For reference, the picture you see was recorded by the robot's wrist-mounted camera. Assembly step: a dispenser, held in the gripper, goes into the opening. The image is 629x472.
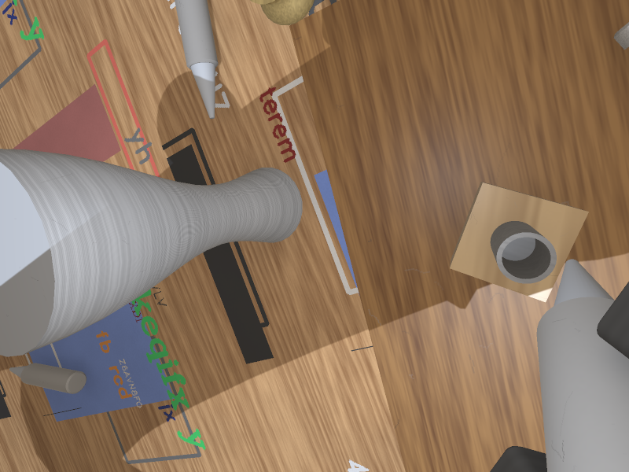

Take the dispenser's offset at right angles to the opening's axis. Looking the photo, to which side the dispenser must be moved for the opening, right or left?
Left
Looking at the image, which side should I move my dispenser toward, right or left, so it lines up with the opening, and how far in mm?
Left, 3.5 mm
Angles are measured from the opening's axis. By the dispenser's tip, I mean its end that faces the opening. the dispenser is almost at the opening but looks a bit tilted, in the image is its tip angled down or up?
its tip is angled up.
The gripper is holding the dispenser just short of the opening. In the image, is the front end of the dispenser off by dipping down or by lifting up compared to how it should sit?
up
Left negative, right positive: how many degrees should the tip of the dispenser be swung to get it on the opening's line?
-5°
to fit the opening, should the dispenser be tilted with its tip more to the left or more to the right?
left
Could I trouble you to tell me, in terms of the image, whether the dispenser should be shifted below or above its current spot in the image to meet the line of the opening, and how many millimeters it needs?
Below, 5.9 mm
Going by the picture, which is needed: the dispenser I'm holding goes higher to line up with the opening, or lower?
lower
